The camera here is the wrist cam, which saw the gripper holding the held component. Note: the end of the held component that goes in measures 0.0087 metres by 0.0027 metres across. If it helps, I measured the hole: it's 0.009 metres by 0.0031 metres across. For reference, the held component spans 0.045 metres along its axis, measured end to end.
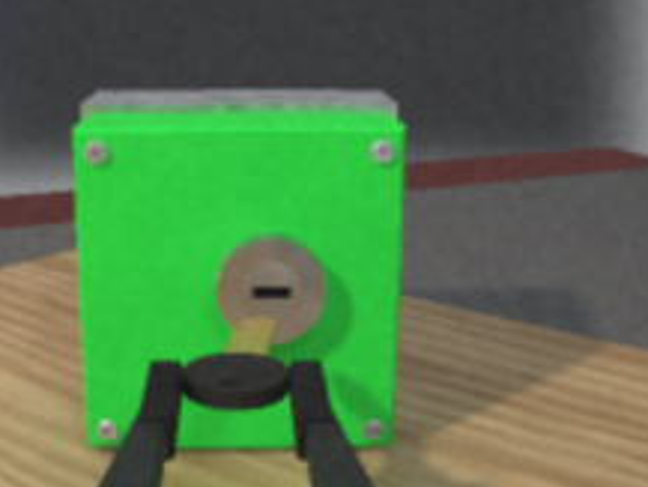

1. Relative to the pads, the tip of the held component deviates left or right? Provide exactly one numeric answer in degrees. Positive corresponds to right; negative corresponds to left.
8
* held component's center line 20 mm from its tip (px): (246, 353)

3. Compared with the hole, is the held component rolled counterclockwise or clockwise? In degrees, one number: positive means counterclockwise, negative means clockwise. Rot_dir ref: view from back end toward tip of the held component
0

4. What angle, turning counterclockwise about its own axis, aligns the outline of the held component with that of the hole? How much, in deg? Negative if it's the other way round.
0
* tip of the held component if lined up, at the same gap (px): (273, 306)
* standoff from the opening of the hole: 10.2 mm
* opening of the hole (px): (271, 292)
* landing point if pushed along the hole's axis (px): (257, 307)
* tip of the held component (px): (258, 321)
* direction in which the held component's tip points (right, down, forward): [0.14, -0.20, 0.97]

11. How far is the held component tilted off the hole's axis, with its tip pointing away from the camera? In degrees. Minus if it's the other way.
1

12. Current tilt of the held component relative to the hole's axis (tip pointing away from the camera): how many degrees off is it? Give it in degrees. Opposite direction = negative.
1

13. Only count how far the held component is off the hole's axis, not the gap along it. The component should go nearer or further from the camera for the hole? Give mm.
Nearer, 3.2 mm.

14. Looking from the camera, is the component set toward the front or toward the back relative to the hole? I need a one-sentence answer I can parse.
It is set toward the back.

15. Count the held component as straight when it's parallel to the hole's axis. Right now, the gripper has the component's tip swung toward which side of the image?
Right

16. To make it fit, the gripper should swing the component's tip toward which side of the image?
Left
